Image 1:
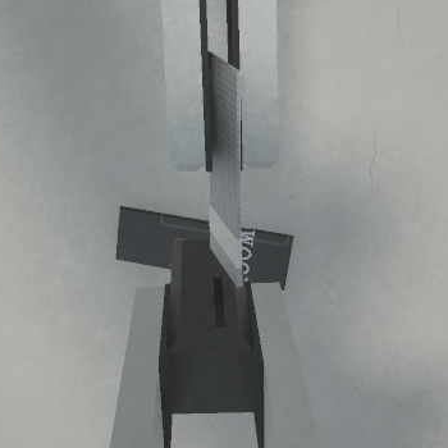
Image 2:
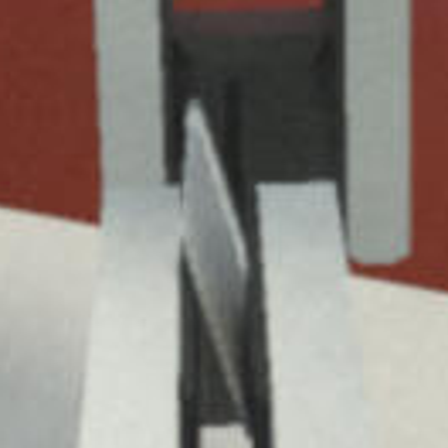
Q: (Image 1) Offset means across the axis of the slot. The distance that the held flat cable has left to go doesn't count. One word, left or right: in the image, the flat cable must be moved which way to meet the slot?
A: left

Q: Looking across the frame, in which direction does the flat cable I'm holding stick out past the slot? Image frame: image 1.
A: To the right.

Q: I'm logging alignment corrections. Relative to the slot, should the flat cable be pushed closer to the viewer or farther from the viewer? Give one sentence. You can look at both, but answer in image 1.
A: It should be pushed farther from the viewer.

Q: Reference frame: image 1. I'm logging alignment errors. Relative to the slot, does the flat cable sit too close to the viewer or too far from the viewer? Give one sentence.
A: It sits too close to the viewer.

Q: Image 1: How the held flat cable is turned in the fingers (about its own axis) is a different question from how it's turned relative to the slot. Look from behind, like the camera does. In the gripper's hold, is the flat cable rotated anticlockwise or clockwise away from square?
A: It's rotated anticlockwise by 16 degrees.

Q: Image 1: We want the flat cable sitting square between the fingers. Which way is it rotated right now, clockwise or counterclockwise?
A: Right now it's rotated counterclockwise, by 16°.

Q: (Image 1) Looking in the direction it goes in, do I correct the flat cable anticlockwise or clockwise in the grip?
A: clockwise

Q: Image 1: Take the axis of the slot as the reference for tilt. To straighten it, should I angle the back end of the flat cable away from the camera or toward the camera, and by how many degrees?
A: Toward the camera, 2 degrees

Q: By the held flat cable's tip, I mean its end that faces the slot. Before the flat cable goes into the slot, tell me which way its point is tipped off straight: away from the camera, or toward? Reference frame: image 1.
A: Toward

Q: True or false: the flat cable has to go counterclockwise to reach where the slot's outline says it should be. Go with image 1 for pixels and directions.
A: False.

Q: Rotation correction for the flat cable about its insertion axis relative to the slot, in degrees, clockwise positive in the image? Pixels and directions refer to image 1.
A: +16

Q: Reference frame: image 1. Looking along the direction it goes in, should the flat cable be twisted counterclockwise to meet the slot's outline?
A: No.
